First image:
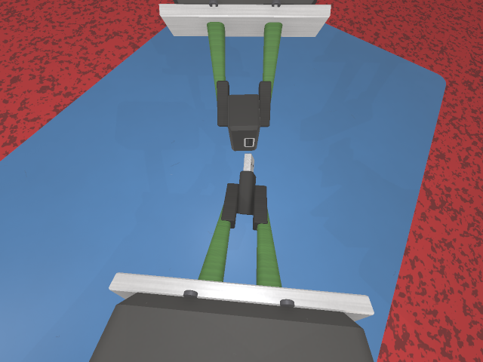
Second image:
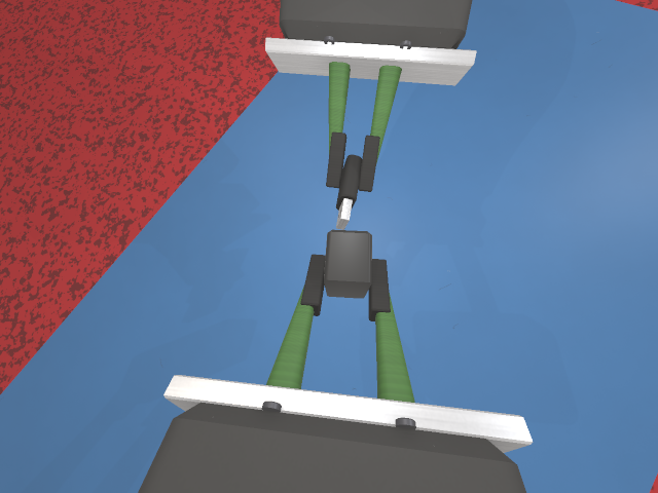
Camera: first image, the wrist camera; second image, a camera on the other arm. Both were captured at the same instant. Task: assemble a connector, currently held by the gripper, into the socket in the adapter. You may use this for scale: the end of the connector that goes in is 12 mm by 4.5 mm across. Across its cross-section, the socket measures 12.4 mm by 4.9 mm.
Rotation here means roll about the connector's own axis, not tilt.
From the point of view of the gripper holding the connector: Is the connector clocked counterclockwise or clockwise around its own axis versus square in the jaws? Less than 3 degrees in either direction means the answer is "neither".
counterclockwise
